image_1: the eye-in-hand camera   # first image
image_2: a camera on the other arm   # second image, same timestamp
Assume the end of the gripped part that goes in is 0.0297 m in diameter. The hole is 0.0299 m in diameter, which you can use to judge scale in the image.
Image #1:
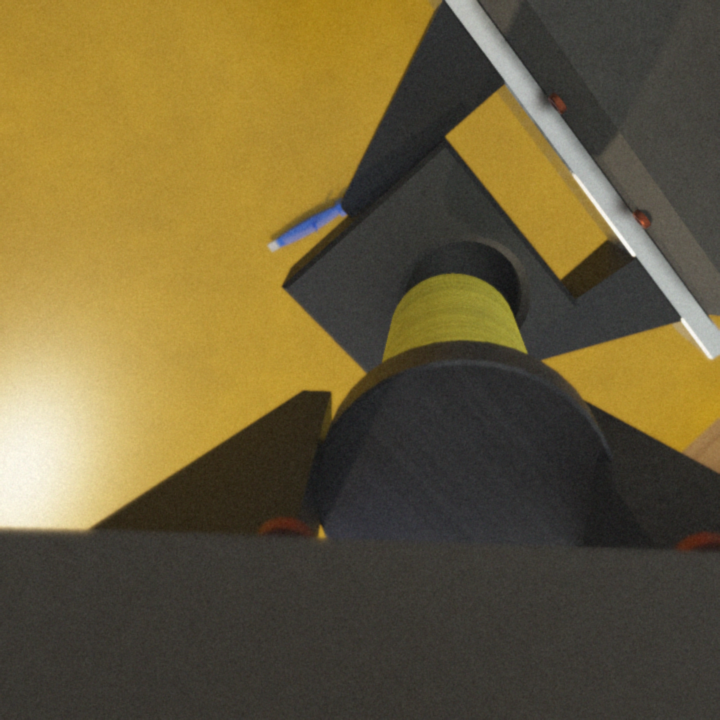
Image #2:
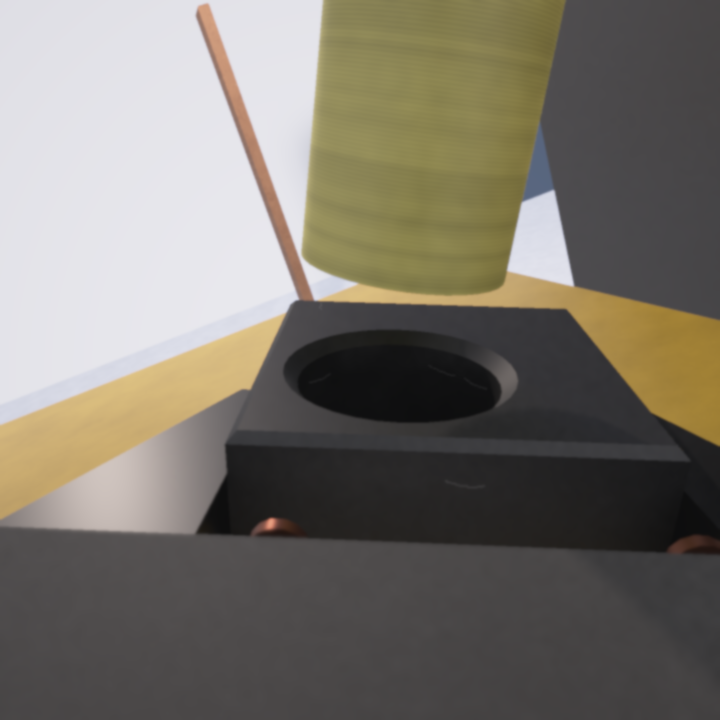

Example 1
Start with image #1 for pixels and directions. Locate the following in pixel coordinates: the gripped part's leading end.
[452, 334]

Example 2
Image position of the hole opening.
[463, 300]

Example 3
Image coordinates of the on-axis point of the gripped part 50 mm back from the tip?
[457, 427]

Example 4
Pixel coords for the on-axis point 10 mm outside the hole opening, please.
[467, 314]

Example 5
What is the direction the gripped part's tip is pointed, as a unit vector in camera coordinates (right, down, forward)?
[0.10, -0.35, 0.93]

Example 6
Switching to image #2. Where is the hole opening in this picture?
[399, 368]

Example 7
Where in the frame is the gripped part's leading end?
[402, 263]

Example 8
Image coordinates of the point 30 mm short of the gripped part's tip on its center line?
[437, 33]

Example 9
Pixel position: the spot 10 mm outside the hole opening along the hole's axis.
[402, 303]

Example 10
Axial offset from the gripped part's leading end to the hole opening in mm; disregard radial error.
14 mm

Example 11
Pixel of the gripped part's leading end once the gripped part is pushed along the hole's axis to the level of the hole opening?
[398, 355]

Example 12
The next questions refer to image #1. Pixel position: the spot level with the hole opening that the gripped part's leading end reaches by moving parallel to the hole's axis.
[447, 313]

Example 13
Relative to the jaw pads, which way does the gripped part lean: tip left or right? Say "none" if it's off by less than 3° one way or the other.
right

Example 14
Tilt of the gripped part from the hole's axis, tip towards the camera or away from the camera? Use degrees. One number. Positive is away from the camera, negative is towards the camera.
5

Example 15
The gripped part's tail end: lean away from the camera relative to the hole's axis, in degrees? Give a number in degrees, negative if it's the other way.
-5

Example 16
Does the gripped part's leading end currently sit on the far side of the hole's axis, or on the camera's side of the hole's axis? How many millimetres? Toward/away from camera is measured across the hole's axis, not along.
far side, 2 mm

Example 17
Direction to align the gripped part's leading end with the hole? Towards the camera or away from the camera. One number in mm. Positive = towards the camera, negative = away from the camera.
2

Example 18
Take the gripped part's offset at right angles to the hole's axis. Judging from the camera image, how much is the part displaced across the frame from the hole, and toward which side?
5 mm toward the left

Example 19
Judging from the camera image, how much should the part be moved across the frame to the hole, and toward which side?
5 mm toward the right

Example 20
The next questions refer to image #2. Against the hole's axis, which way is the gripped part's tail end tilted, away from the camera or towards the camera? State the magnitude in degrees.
0°
